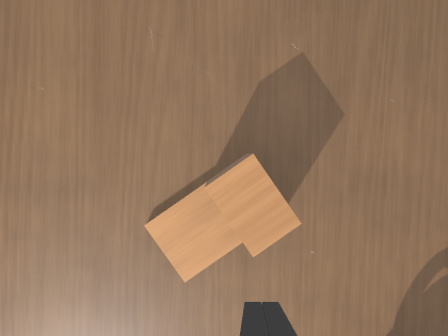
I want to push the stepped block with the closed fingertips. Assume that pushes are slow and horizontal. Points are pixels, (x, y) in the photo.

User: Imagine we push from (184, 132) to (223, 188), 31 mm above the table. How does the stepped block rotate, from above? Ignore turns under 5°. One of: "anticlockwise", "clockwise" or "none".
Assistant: none
